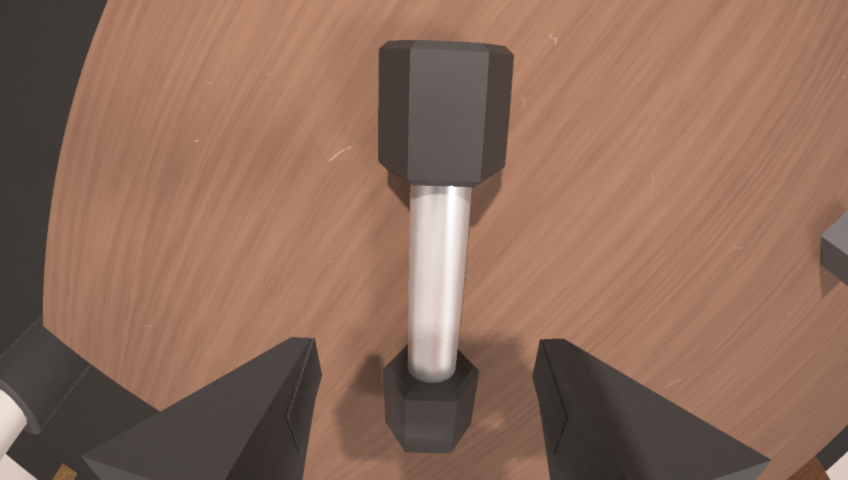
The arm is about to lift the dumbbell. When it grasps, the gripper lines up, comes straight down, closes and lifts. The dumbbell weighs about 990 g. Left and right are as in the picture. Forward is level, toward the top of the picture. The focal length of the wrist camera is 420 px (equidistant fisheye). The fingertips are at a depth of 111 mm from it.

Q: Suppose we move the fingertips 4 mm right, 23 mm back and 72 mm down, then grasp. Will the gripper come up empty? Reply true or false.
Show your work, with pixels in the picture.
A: Open fingertips: [370, 288] and [504, 288]
Their height above the table: 21 mm
Way in: clear.
The fingers overlap it by 13 mm from their tips.
Width at the pads: 24 mm
Once gripped, the pads press on it head-on.
Weight: about 990 g
Center of mass: [436, 282], 4 mm horizontally from the middle of where it's gripped
The pads can hold that.
Answer: false

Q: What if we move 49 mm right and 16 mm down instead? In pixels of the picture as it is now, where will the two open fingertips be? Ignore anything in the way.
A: [491, 325] and [663, 317]

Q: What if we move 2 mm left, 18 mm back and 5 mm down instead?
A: [326, 388] and [518, 390]

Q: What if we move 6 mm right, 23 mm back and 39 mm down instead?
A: [365, 334] and [522, 334]

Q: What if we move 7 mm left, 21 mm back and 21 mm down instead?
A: [320, 360] and [494, 363]
